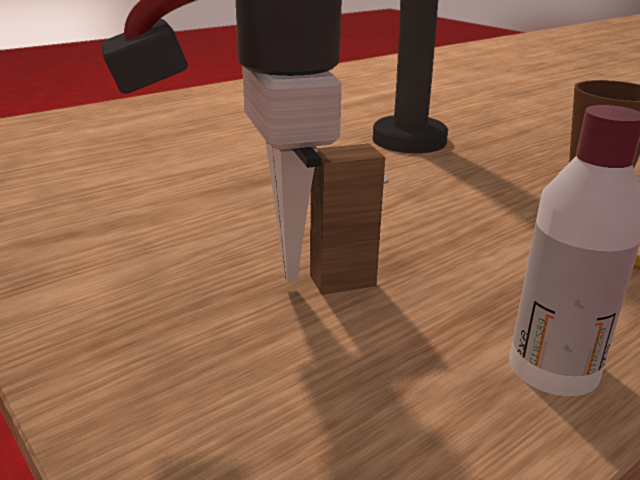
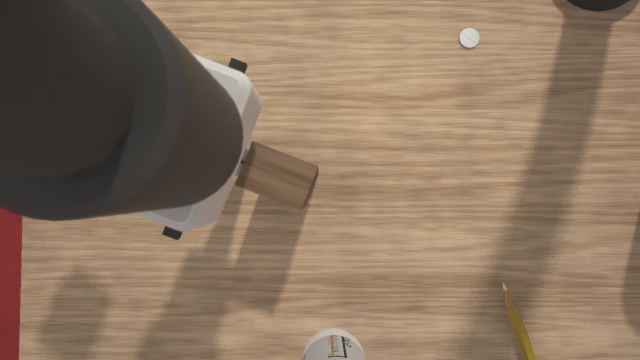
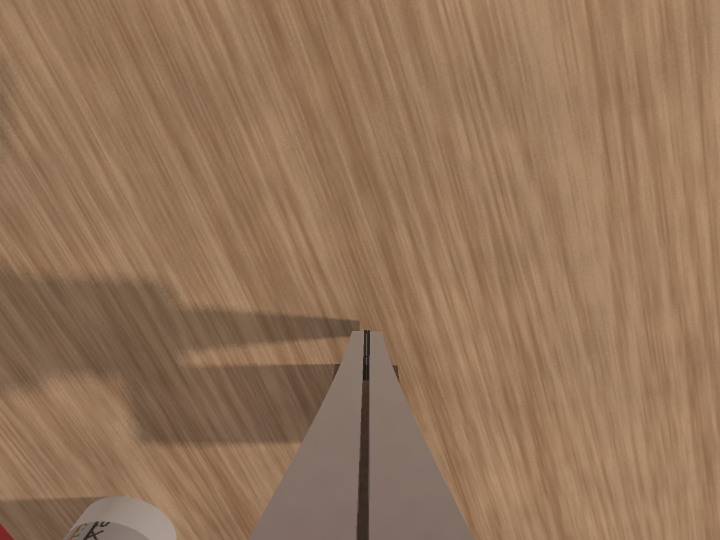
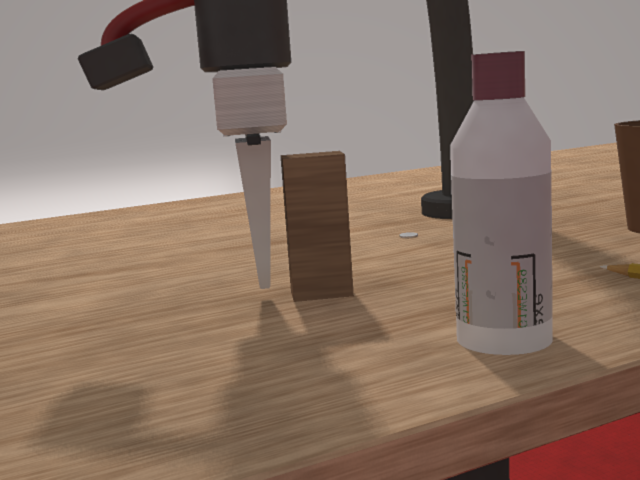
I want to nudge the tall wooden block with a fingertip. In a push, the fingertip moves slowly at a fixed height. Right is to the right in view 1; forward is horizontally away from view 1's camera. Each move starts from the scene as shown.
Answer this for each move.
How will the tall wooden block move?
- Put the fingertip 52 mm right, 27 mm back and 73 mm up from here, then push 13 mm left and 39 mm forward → It starts to tip over.
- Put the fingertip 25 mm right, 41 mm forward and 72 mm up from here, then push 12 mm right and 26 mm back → It starts to tip over.
